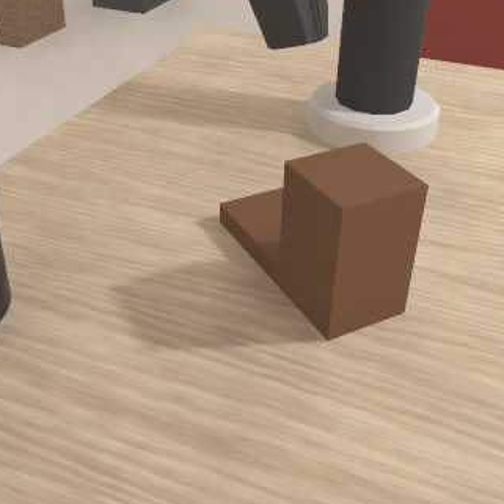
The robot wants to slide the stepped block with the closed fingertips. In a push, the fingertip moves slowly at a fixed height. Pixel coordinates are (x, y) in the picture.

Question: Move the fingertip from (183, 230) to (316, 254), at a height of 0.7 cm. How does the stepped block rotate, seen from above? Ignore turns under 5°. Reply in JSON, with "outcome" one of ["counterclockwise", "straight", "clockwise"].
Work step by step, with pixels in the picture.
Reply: In the picture, it goes mostly right.
The center of mass is at (331, 237). Projected to the push's height, it's at (327, 275).
The push's line passes above the center of mass.
Pushing right, above the center of mass, turns it clockwise.
Answer: {"outcome": "clockwise"}
